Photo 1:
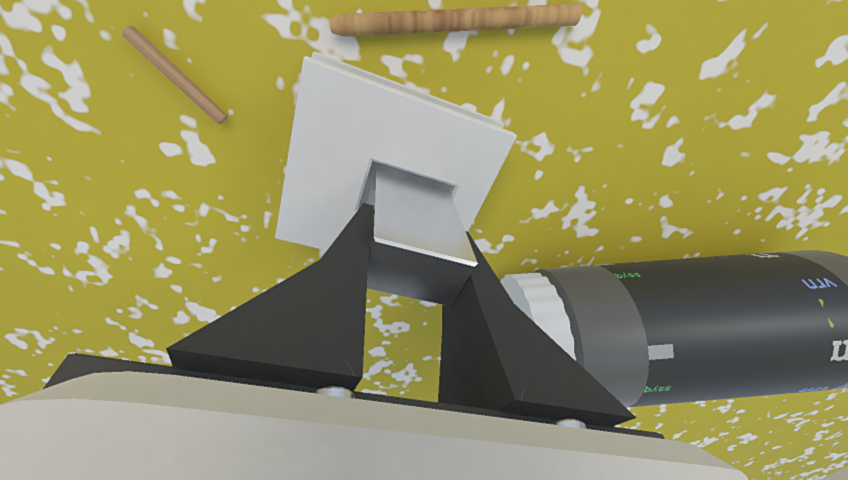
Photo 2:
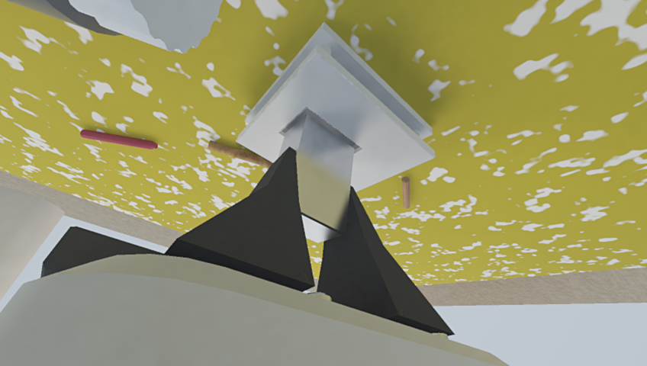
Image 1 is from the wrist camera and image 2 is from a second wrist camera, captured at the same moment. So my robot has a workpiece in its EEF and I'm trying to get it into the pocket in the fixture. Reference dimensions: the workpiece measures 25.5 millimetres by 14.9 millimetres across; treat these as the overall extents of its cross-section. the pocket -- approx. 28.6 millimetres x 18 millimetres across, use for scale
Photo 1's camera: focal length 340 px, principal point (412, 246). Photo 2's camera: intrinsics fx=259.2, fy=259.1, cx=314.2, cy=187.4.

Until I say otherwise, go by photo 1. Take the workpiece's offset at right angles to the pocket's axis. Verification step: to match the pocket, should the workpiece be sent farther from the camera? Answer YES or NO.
NO
